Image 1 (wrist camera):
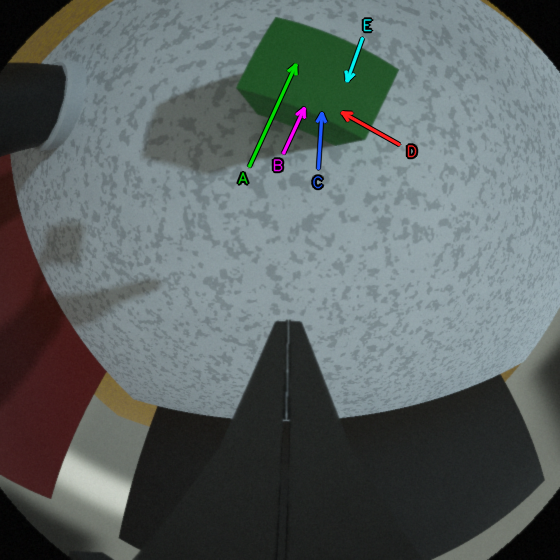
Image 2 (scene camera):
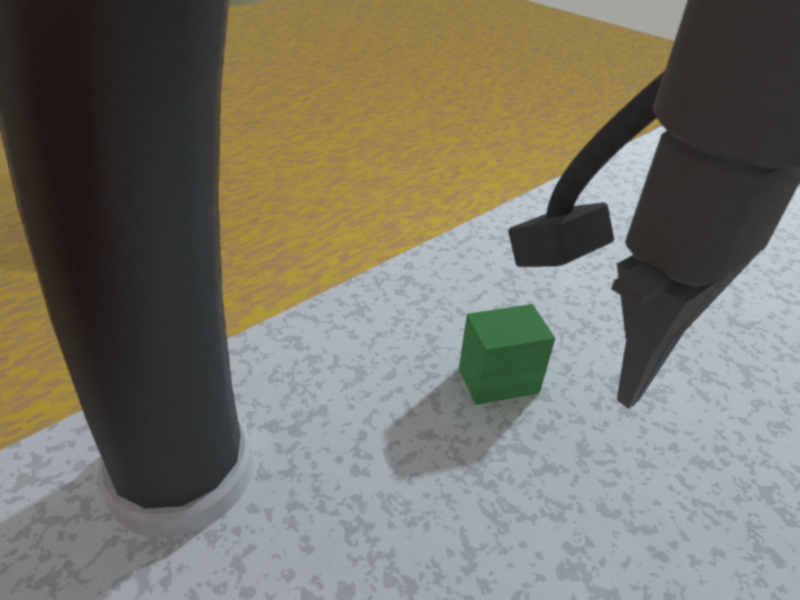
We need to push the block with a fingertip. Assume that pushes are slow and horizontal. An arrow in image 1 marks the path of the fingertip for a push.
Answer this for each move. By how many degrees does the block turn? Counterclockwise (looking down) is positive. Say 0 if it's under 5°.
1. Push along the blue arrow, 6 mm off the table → 23
